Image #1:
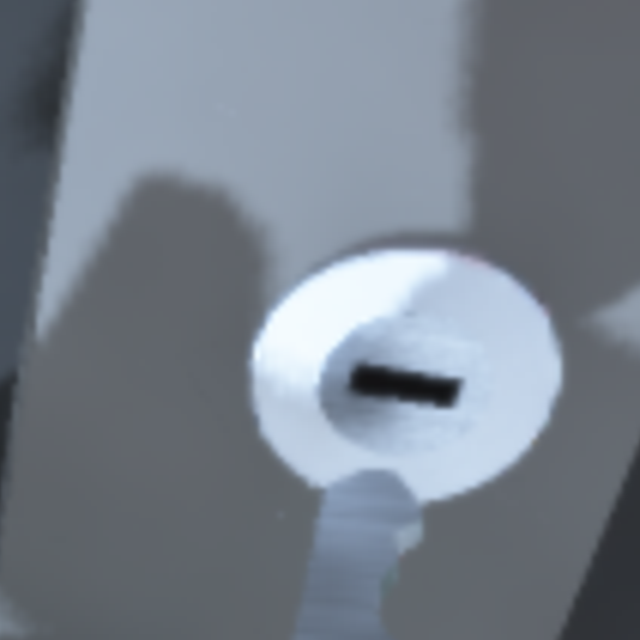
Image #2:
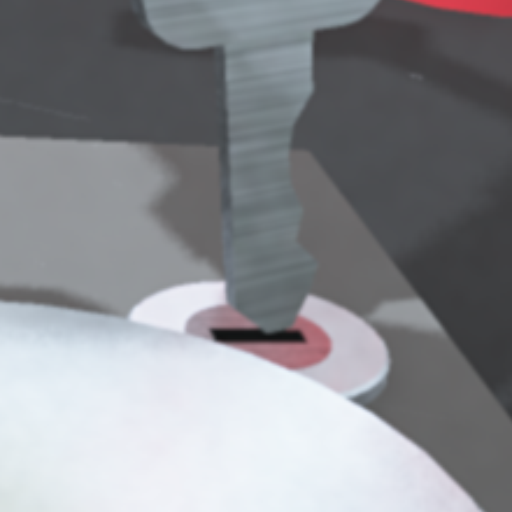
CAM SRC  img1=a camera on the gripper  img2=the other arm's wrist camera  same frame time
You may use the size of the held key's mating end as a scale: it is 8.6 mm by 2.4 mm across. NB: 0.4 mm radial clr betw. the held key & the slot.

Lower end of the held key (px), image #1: [380, 481]
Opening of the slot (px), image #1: [404, 385]
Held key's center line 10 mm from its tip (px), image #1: [367, 554]
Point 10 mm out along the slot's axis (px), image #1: [412, 461]
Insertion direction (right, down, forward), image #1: [0.00, -0.68, 0.73]
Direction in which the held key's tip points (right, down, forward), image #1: [0.16, -0.64, 0.75]
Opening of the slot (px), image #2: [258, 336]
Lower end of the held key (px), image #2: [274, 325]
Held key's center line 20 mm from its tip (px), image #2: [267, 121]
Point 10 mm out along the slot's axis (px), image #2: [271, 241]
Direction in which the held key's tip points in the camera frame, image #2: [0.03, 0.95, 0.30]
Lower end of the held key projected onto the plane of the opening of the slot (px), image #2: [267, 368]
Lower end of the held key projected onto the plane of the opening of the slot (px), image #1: [377, 448]
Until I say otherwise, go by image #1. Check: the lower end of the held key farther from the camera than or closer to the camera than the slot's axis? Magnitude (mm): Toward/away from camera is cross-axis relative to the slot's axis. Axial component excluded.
6.2 mm farther
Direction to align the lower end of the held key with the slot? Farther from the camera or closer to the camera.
Closer
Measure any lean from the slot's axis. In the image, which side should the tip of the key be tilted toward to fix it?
Left
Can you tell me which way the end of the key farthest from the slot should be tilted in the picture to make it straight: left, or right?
Right
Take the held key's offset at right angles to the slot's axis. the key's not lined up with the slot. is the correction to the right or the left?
to the right
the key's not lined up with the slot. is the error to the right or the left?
to the left
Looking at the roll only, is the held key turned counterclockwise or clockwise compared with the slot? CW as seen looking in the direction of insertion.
Counterclockwise
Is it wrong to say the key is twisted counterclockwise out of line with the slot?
No
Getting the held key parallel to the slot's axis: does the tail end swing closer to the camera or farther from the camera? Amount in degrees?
3.9° farther
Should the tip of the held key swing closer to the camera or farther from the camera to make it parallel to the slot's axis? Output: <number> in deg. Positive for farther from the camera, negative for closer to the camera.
-3.9
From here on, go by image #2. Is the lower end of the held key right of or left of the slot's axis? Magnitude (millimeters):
1.4 mm right
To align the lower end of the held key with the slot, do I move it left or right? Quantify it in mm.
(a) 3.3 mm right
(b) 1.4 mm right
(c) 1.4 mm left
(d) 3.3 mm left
c
